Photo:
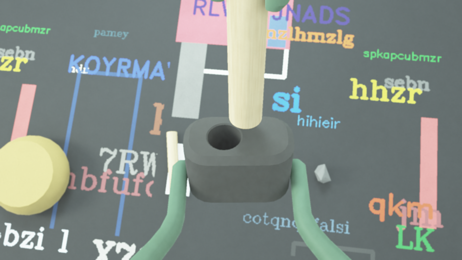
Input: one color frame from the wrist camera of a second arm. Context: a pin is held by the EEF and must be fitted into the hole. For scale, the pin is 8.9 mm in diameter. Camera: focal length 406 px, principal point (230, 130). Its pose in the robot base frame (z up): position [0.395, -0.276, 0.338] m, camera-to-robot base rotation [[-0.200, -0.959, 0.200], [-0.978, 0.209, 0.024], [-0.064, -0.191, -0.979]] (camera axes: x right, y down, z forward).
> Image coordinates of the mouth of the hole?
(224, 136)

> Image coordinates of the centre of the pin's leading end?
(245, 116)

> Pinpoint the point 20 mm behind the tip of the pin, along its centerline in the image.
(246, 58)

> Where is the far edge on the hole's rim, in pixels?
(224, 123)

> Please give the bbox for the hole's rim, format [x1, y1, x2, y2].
[207, 123, 241, 149]

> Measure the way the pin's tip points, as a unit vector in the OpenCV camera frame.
[0.01, 0.67, 0.74]

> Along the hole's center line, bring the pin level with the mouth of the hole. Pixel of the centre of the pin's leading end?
(245, 130)

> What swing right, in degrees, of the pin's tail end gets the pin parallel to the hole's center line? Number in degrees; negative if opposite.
-0.3

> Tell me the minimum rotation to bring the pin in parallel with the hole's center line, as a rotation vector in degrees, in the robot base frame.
[0, 0, 0]

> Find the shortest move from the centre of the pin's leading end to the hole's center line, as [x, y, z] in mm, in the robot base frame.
[-0.5, 6.1, 1.3]

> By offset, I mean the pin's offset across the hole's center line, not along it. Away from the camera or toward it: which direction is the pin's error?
Away from the camera.

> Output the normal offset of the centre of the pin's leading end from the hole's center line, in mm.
6
